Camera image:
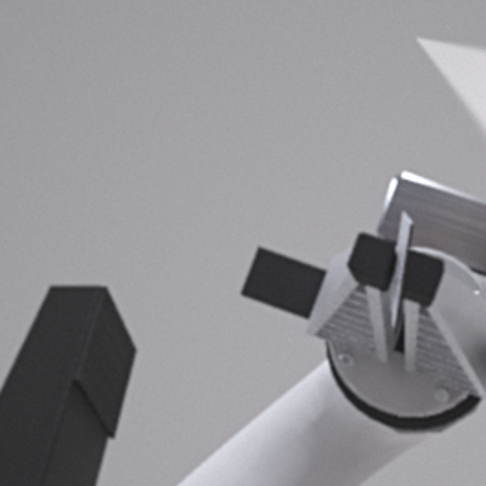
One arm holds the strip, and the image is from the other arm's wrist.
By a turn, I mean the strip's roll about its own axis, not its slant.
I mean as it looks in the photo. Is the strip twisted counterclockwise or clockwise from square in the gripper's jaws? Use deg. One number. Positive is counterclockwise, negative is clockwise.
9.6

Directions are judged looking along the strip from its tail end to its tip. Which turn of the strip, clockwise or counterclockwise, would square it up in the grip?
counterclockwise

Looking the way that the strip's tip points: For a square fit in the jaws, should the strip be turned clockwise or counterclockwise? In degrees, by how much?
9.6 deg counterclockwise

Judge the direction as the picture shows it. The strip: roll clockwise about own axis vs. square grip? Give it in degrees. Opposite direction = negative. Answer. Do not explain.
-9.6
